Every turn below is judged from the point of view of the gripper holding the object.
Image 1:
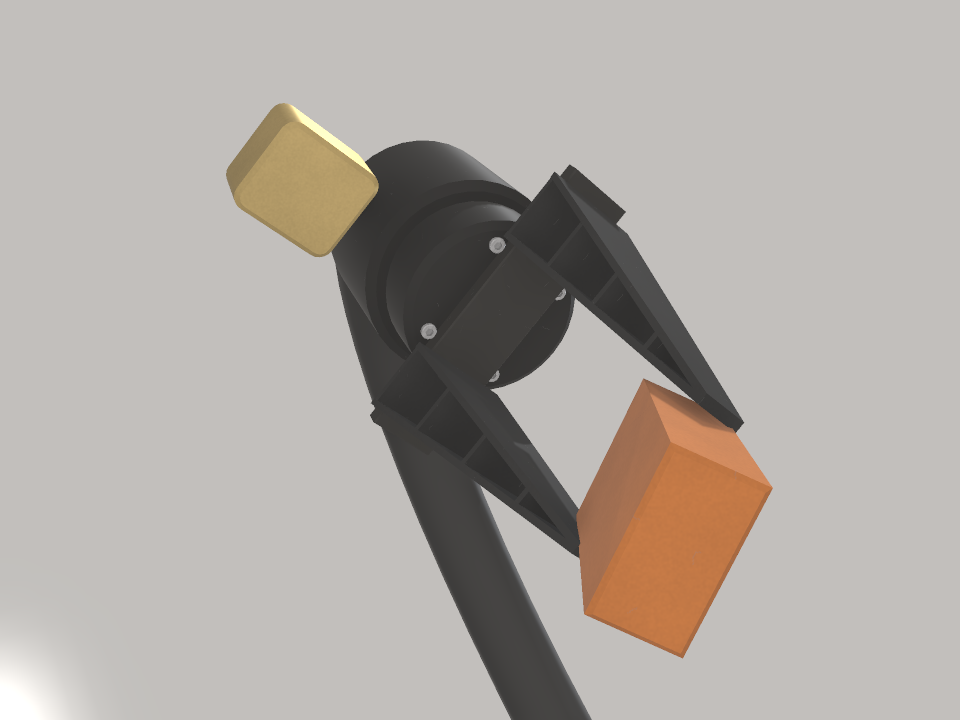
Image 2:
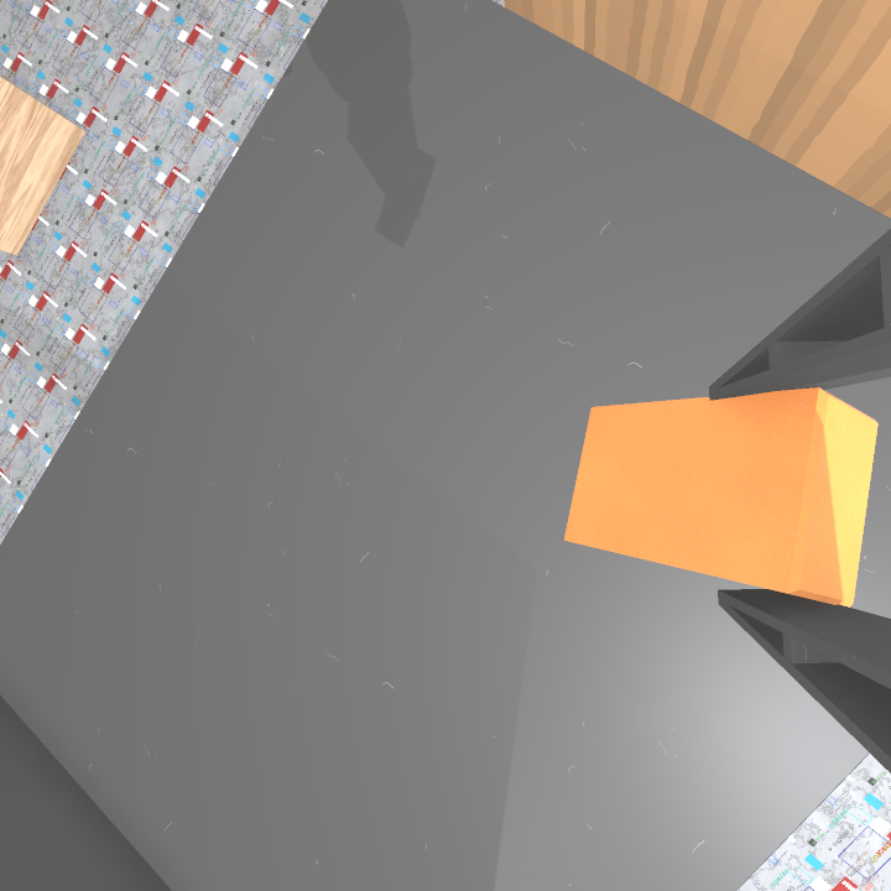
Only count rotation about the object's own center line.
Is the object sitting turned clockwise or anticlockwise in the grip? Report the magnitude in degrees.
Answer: Clockwise, 14°
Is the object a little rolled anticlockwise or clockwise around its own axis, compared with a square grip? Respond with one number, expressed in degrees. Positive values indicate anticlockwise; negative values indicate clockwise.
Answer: -14
